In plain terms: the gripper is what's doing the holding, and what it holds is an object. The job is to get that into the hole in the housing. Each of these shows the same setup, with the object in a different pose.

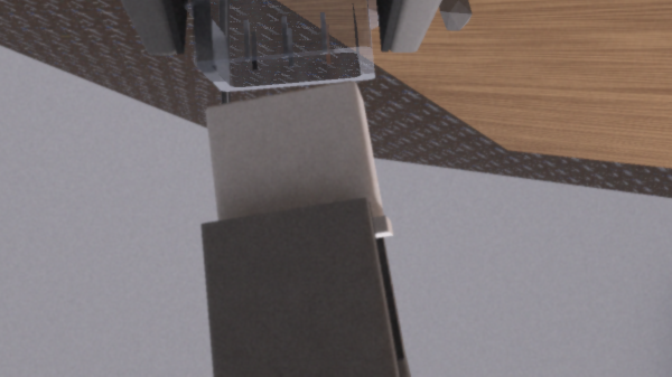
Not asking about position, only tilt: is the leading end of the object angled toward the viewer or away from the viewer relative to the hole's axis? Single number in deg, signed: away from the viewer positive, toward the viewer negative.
0.7
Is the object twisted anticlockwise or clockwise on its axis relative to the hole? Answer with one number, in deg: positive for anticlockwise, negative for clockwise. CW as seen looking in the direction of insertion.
2.0
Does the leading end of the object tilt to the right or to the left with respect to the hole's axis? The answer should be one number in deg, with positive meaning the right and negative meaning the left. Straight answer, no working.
-5.3
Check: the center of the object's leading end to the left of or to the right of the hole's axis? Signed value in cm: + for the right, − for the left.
-0.06
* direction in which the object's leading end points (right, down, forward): [-0.14, -0.95, 0.30]

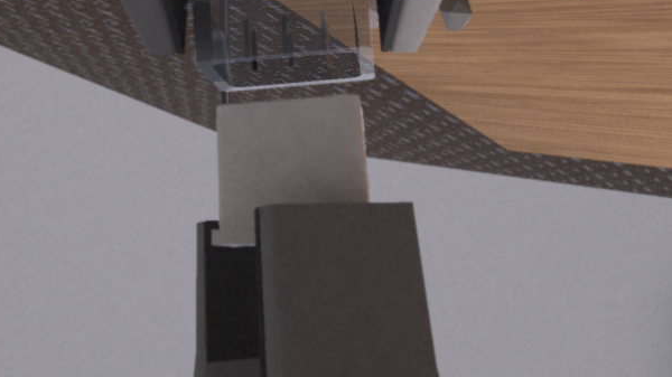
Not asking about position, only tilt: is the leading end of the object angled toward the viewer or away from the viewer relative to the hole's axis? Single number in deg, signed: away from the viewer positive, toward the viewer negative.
0.0
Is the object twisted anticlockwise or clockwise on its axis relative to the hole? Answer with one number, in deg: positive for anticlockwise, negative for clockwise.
0.0
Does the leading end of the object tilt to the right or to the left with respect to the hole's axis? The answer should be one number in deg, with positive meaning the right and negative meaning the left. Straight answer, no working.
0.0
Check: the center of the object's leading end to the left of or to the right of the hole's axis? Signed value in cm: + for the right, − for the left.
0.01
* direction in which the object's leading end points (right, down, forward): [-0.05, -0.96, 0.28]
